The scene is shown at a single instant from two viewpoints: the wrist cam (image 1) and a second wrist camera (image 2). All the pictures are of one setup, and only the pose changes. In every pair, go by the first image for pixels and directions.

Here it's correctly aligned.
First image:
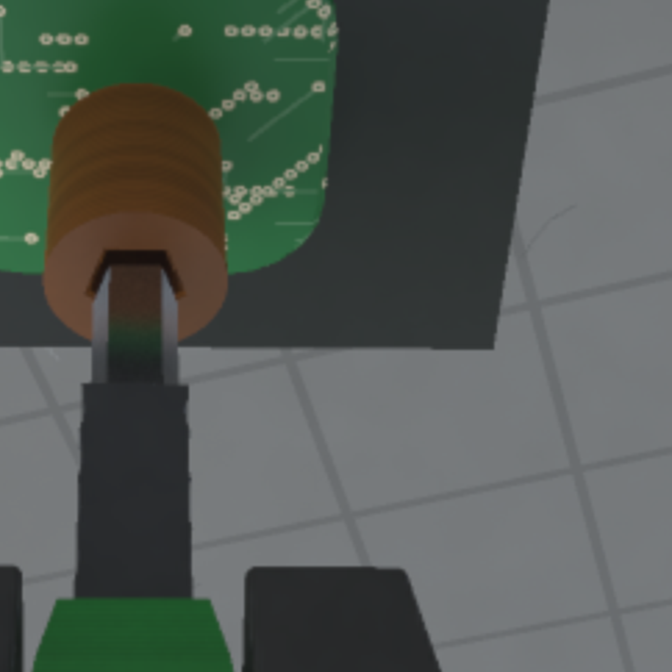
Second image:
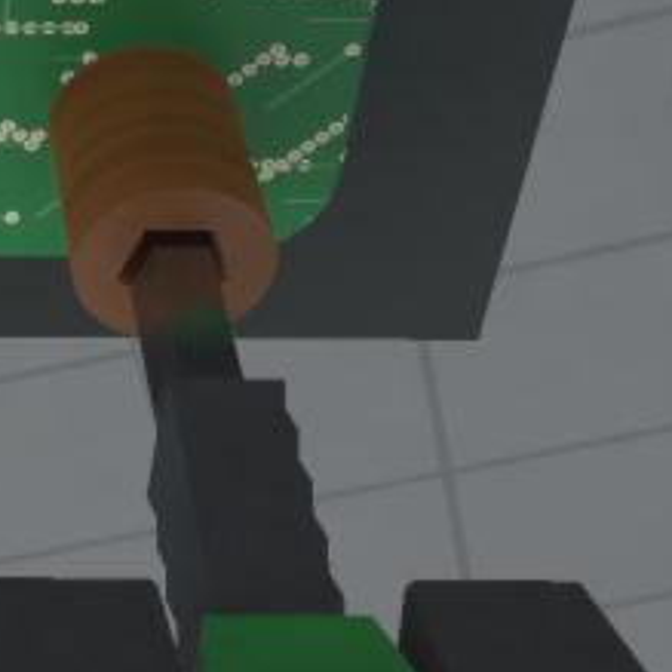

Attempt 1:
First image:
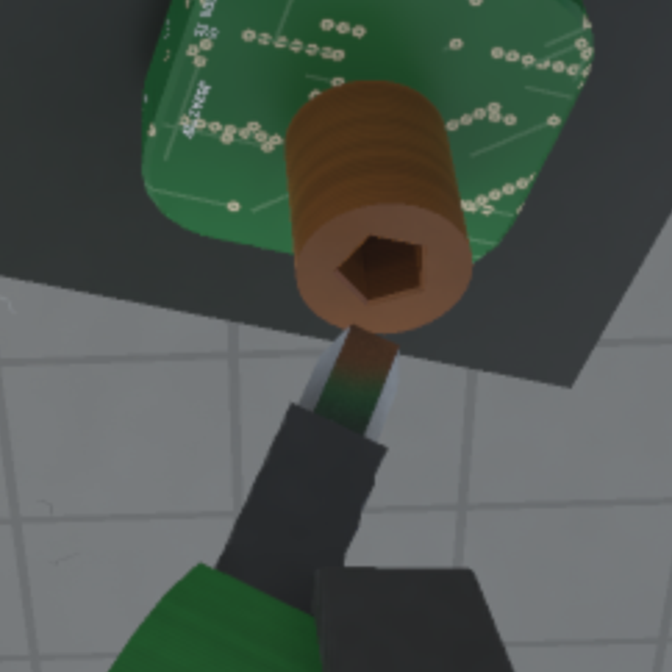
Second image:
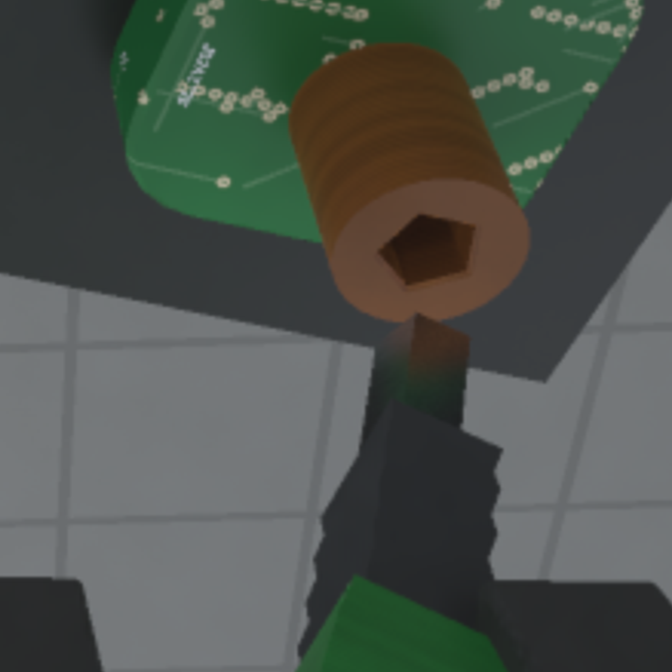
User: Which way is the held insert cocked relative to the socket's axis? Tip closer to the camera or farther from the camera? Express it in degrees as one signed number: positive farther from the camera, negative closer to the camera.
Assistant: +13

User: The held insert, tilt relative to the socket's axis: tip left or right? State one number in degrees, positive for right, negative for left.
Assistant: +17

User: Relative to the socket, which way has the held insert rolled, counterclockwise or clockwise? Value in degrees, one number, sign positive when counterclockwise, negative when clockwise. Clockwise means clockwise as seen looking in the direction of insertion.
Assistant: 0
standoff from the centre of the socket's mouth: 8.9 mm

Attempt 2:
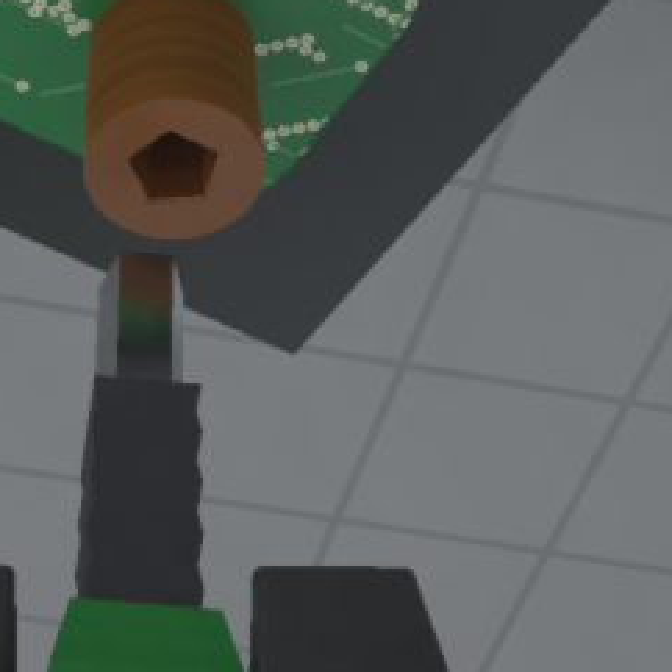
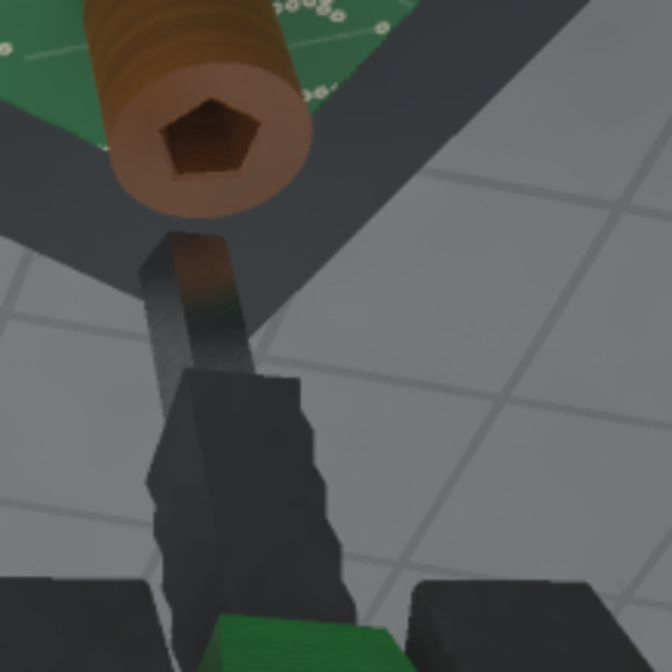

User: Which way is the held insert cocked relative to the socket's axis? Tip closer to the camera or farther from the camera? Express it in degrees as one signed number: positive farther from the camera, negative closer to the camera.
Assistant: -2

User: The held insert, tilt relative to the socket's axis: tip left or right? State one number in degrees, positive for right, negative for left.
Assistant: +1

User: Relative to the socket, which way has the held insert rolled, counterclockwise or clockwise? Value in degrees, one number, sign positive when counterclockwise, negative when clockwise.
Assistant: +24
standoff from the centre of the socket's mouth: 7.8 mm

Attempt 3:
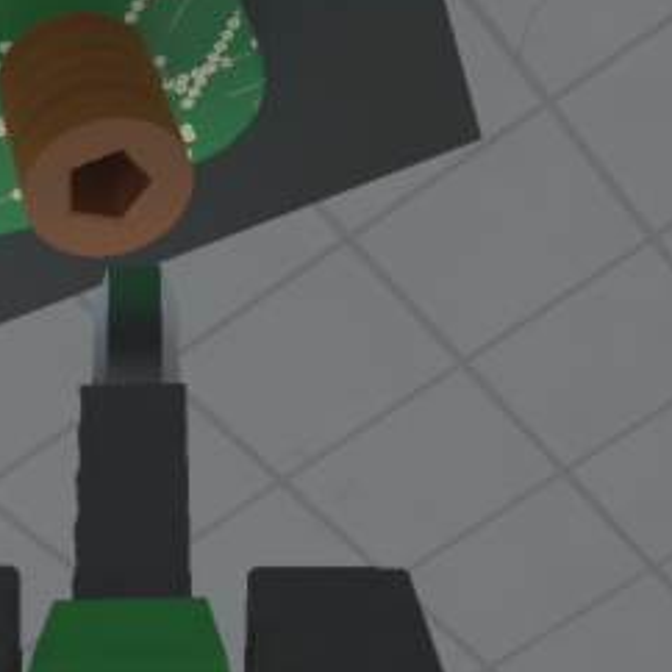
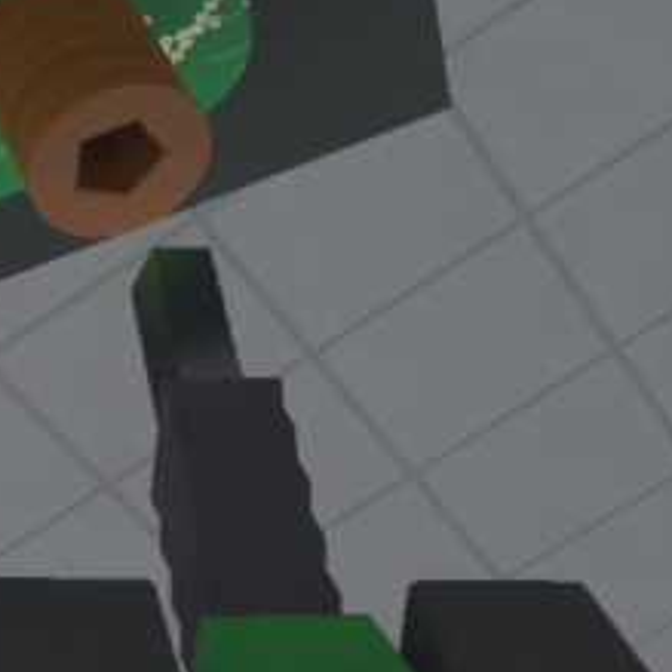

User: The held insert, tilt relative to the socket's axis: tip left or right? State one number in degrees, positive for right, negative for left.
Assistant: +12

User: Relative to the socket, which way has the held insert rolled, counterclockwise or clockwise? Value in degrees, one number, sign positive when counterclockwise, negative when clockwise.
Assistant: -16
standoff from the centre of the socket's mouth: 12.6 mm

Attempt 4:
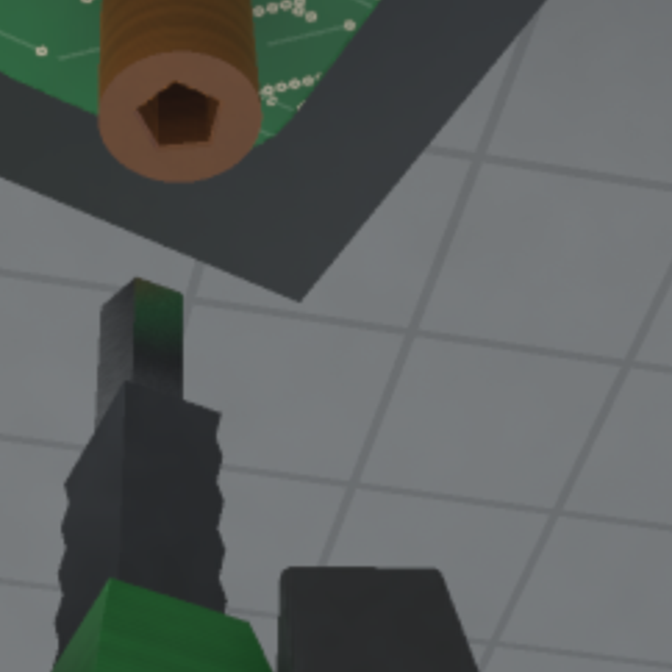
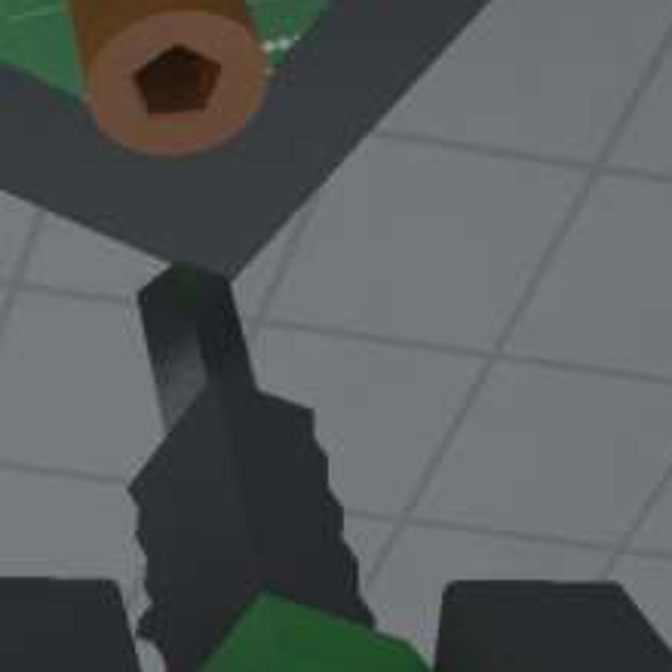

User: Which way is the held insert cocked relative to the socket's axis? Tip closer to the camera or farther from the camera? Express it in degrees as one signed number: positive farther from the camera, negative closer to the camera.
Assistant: +3

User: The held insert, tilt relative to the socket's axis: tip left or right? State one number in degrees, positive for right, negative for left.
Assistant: +1

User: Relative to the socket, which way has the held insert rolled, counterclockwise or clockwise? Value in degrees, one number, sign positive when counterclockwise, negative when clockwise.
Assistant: +5
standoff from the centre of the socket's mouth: 22.7 mm

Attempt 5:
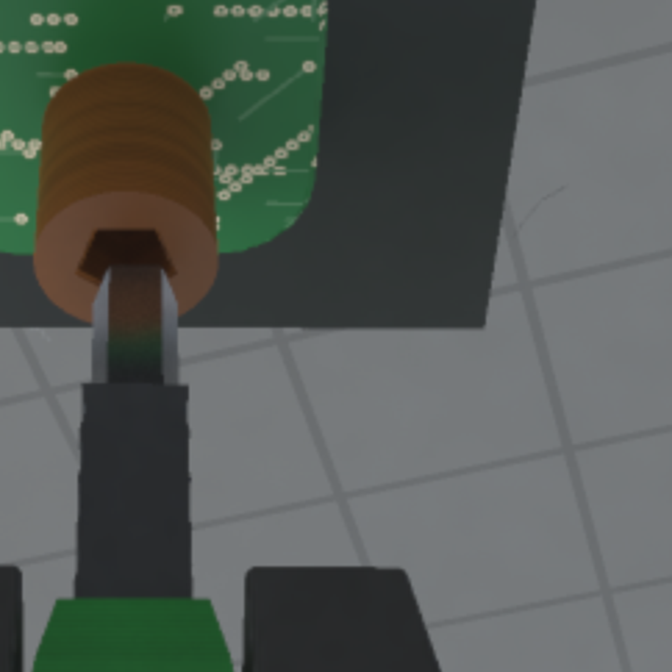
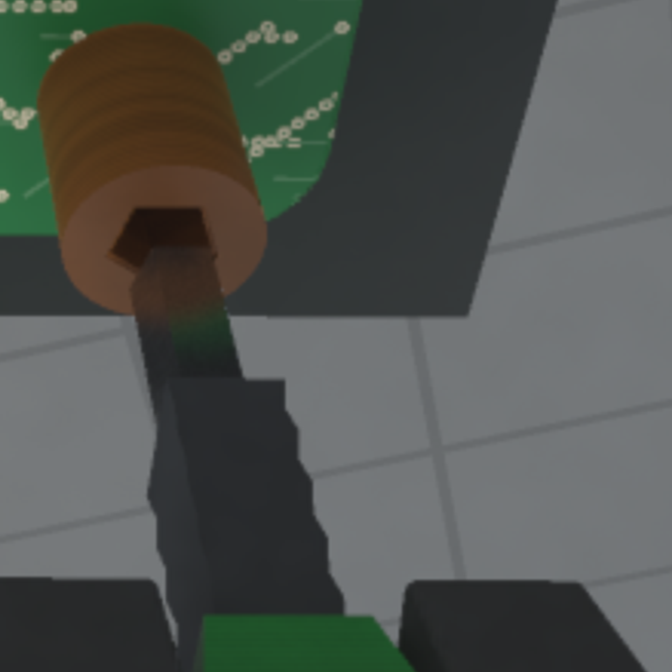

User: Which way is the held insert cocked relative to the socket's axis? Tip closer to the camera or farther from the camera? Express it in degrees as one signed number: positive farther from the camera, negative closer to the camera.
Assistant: 0

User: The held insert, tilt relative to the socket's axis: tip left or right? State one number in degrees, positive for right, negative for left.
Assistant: 0

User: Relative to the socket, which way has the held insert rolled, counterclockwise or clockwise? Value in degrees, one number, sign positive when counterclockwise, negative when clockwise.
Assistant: 0
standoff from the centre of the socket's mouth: 1.8 mm
